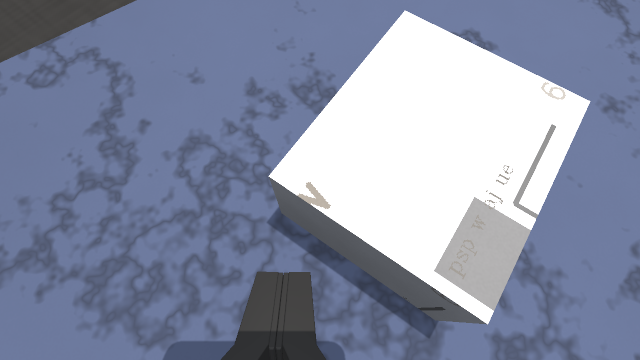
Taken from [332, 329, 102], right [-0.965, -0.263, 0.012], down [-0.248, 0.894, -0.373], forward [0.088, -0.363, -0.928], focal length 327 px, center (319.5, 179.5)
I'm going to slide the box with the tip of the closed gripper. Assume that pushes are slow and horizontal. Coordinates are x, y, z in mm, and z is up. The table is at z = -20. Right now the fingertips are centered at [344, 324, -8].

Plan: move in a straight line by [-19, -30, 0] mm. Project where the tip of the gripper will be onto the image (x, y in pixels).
[362, 214]

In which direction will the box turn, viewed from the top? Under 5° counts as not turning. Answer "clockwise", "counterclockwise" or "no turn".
no turn

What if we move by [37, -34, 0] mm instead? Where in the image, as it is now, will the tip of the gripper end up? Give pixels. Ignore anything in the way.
[217, 163]

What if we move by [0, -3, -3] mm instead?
[288, 277]

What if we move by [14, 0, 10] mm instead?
[235, 270]
